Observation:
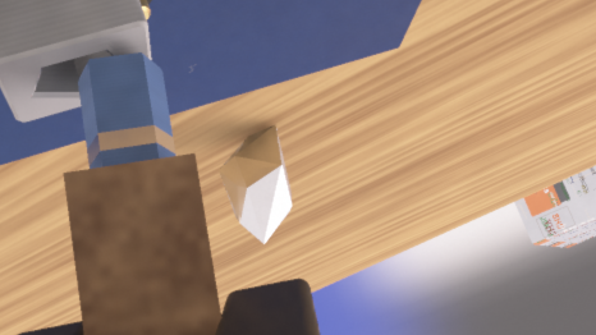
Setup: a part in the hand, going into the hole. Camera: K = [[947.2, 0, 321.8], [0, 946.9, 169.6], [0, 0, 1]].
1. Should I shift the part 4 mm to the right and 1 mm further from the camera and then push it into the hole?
Not yet. That move goes the wrong way. Tilt the part's tail end 10 deg to the right and 3 deg nearer to the camera, pivoting on its tip. Shift the part 4 mm to the left and 1 mm further from the camera. Then push it straight in.
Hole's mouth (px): (79, 76)
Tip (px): (118, 68)
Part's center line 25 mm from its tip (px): (153, 306)
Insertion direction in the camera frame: [-0.35, -0.90, 0.25]
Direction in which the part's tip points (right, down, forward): [-0.19, -0.96, 0.23]
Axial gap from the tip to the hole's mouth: 1 mm
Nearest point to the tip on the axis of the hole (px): (82, 84)
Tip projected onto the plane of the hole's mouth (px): (116, 60)
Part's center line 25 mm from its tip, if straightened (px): (194, 293)
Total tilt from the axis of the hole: 10 deg
